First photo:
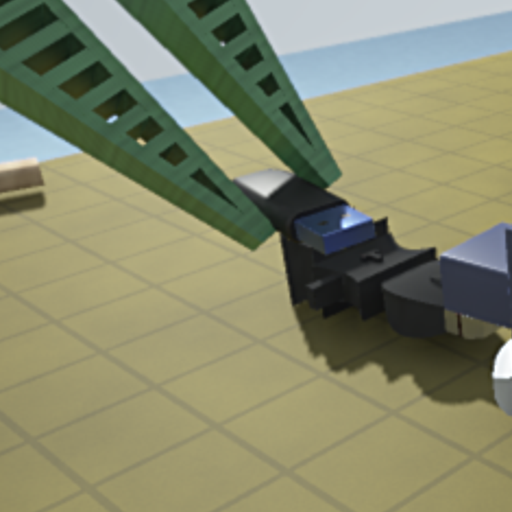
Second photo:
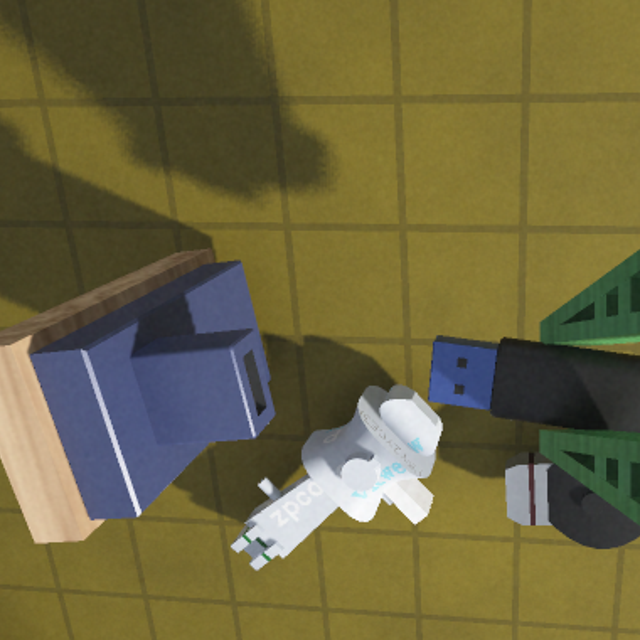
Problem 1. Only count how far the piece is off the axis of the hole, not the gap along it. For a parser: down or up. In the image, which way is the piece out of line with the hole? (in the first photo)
down
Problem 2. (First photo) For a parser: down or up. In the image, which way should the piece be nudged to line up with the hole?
up
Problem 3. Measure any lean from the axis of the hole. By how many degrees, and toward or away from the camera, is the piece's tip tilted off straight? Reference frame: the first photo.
11 degrees, toward the camera.
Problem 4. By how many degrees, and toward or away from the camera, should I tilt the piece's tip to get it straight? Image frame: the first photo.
11 degrees, away from the camera.
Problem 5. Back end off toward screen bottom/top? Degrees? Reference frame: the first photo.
Toward screen top, 8°
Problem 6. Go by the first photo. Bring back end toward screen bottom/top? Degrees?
Toward screen bottom, 8°
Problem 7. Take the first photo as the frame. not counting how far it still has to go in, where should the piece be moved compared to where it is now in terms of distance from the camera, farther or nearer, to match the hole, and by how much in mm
nearer, 1.7 mm
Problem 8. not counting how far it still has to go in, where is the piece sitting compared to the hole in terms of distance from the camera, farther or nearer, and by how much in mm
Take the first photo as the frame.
farther, 1.7 mm
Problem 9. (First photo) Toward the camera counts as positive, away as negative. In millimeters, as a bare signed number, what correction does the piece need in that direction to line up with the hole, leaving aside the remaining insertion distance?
1.7
